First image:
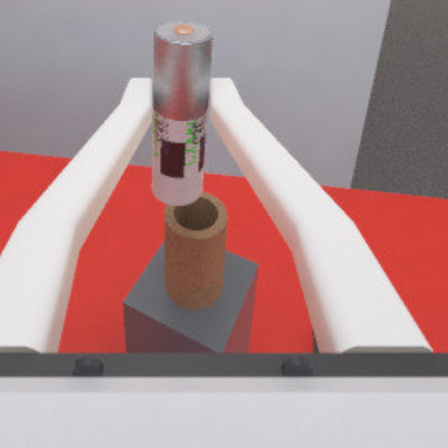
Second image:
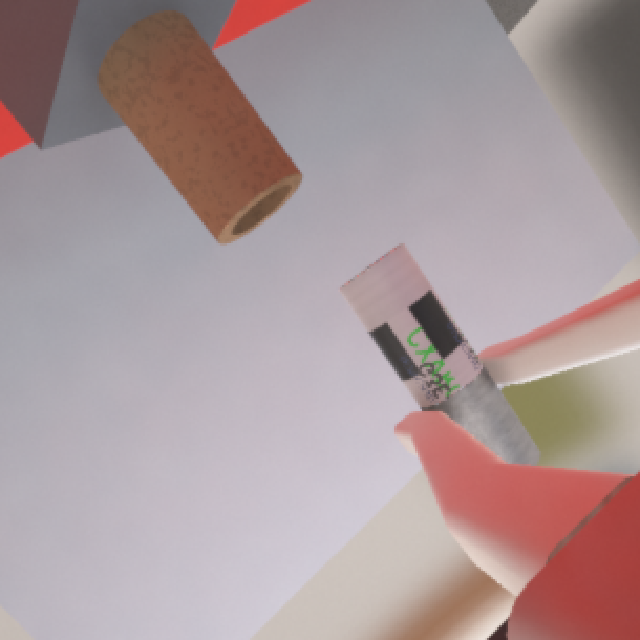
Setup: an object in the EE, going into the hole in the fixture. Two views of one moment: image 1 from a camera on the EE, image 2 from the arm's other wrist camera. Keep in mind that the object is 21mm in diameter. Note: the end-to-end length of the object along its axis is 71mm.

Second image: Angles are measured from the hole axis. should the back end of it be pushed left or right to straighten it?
right
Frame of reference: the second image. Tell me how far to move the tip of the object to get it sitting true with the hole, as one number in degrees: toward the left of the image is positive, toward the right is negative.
2°
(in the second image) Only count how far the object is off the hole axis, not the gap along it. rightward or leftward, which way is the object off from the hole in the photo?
rightward
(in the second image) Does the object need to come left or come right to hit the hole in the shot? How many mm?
Left, 15 mm
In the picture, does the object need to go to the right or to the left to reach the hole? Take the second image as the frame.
It needs to go to the left.
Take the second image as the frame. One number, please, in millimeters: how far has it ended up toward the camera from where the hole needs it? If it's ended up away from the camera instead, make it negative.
+13 mm
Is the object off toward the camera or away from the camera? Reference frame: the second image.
toward the camera
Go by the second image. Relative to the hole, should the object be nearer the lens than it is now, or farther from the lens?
Farther
